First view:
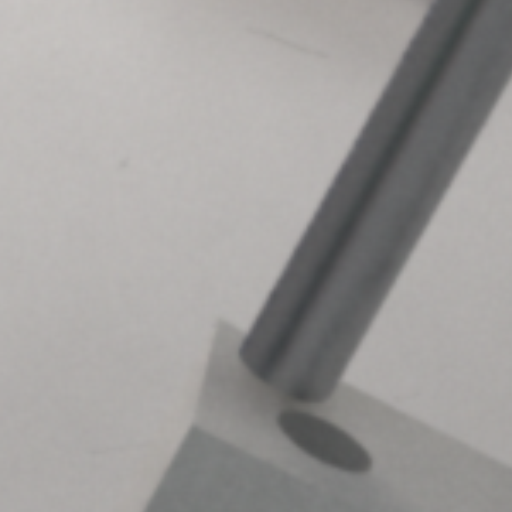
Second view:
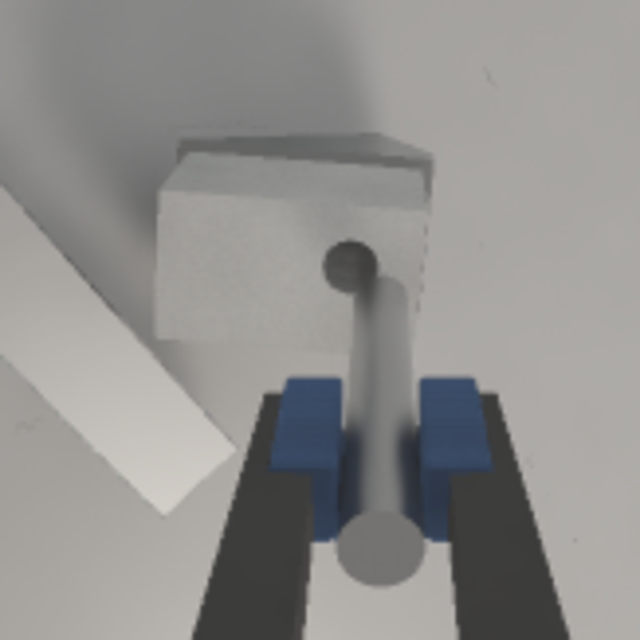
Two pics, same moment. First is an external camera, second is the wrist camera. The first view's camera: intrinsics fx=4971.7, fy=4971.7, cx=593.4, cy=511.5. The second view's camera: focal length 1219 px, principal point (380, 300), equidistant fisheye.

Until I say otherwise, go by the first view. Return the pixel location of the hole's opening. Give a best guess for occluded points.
(325, 441)
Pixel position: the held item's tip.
(284, 372)
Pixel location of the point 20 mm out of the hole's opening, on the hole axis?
(443, 231)
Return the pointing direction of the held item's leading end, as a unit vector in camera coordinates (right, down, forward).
[-0.48, 0.80, 0.35]
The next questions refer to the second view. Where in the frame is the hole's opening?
(350, 267)
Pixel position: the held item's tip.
(381, 300)
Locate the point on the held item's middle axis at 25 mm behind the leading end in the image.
(381, 358)
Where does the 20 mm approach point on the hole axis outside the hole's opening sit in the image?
(347, 309)
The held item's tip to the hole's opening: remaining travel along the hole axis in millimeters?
2.0 mm
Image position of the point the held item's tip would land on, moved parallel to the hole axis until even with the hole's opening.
(381, 296)
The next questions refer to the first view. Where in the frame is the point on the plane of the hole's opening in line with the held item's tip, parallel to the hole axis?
(273, 393)
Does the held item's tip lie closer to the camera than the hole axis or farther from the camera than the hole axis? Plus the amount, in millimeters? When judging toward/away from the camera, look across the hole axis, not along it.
3.7 mm farther
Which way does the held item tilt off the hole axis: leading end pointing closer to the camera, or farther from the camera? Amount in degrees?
1° farther
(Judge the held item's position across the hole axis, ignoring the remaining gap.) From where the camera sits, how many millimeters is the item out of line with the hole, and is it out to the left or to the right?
5.4 mm, to the left
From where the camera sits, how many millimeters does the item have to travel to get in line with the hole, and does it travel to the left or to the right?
5.4 mm, to the right
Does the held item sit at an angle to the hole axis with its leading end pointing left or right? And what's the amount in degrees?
0°
